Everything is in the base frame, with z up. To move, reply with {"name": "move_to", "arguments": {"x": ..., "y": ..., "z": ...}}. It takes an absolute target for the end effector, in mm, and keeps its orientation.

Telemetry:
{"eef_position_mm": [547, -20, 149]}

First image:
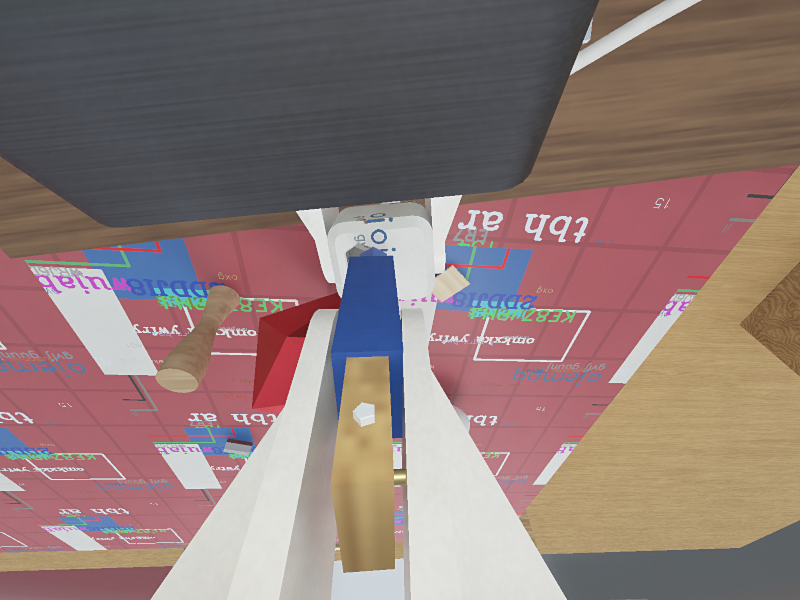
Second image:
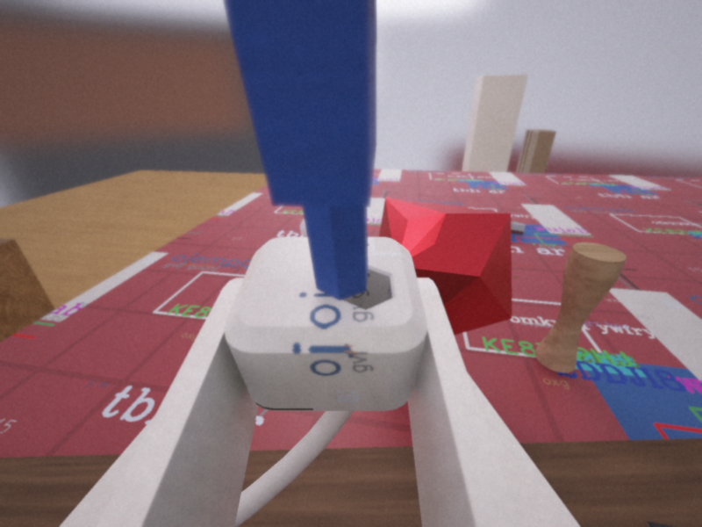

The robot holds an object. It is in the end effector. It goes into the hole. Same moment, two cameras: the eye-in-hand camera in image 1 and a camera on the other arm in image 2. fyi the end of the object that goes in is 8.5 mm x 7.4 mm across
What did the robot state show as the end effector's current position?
[547, -20, 149]
